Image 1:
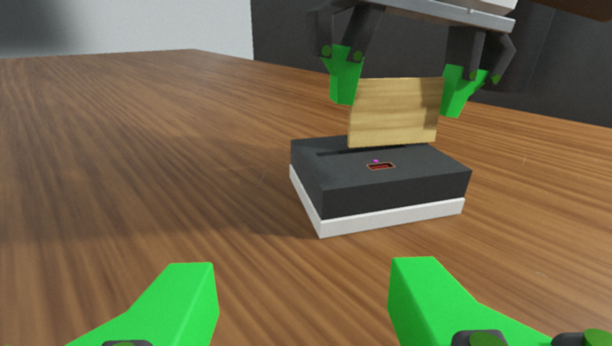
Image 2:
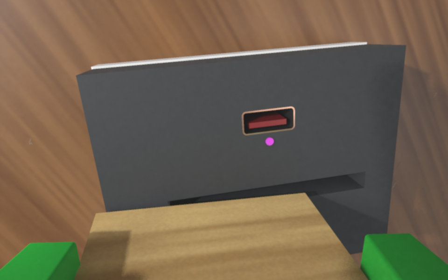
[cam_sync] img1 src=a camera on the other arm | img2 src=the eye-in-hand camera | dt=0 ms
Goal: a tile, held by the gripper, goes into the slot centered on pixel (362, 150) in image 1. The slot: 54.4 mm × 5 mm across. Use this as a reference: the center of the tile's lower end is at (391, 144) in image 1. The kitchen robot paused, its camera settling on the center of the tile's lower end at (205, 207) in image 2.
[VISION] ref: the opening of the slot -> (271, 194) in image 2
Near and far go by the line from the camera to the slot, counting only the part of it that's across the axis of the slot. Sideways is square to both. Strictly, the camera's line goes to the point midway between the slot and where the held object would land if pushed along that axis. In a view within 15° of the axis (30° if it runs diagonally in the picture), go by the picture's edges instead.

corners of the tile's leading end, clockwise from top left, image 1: (347, 146), (431, 140), (434, 141), (349, 147)
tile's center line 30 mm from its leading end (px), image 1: (397, 90)
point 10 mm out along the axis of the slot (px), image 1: (364, 133)
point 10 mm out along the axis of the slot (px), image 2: (284, 213)
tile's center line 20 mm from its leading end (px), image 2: (217, 267)
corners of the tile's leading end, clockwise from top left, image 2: (96, 212), (304, 192), (303, 202), (98, 223)
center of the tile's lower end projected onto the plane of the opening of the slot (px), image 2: (204, 203)
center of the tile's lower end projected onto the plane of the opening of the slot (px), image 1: (391, 147)
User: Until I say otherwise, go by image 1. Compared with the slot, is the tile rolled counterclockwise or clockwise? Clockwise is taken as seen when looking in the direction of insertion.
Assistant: clockwise
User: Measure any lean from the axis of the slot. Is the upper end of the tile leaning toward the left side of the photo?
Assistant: Yes
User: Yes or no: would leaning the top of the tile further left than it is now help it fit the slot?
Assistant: no
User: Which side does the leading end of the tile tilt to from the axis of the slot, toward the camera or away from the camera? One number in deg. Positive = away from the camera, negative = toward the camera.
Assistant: -5
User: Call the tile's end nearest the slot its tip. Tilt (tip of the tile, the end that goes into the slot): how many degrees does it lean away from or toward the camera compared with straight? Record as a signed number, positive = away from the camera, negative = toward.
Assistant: -5°
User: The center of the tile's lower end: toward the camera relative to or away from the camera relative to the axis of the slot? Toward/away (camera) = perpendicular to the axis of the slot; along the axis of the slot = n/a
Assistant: away
